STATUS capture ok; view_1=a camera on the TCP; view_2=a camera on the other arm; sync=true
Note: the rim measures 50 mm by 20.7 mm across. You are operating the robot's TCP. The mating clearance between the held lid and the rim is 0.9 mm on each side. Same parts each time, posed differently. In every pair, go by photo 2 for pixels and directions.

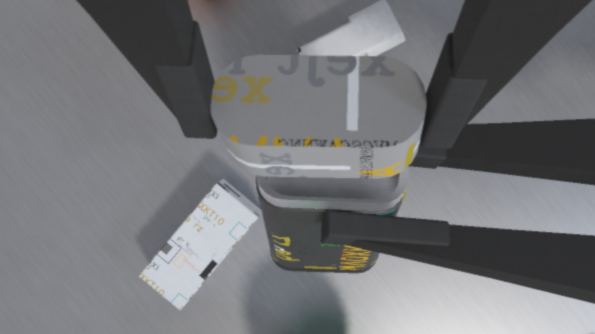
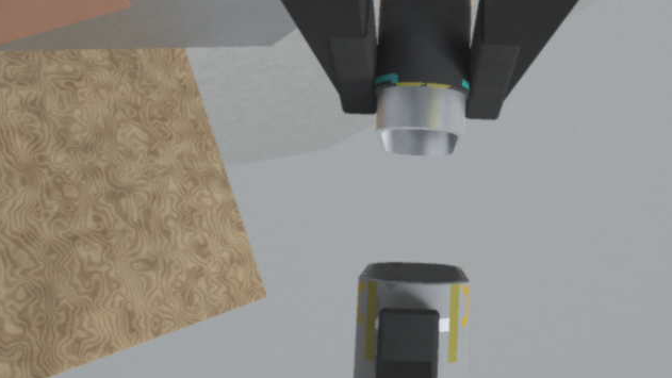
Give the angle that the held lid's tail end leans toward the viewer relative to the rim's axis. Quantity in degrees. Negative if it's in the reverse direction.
-4
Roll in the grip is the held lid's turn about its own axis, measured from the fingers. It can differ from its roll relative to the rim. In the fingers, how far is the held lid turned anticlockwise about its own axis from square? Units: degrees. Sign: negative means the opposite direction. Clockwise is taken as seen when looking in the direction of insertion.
0
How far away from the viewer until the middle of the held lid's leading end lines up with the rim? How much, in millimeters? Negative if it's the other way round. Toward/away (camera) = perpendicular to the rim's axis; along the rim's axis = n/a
-3.9
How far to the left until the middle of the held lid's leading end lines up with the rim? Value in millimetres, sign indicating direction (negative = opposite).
0.2
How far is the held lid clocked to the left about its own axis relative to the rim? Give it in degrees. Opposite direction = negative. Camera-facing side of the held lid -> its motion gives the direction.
0
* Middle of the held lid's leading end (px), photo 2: (414, 271)
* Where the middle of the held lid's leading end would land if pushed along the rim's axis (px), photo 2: (420, 146)
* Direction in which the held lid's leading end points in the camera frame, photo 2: [0.04, -0.99, 0.12]

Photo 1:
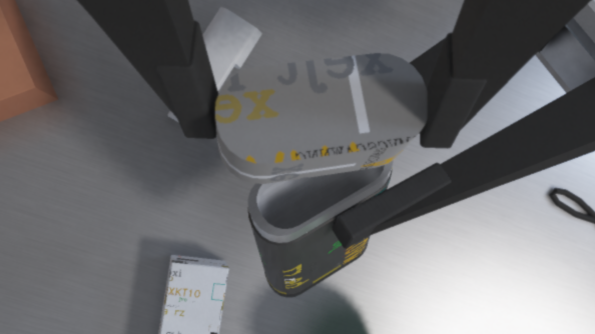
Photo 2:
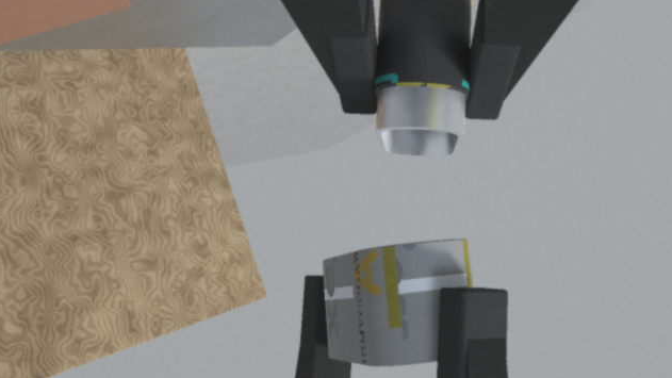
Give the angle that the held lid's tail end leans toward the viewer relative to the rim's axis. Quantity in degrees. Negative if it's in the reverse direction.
2
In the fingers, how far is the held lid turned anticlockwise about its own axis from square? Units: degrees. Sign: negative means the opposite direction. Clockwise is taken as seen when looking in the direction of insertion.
12
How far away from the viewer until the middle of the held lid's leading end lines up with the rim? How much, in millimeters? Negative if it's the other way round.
0.4
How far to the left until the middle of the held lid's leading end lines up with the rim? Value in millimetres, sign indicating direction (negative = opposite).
-6.0
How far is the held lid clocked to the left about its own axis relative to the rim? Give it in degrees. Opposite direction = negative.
-21
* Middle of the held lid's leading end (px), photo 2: (390, 250)
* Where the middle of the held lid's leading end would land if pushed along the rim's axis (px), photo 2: (396, 142)
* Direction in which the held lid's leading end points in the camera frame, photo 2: [-0.11, -0.97, 0.22]
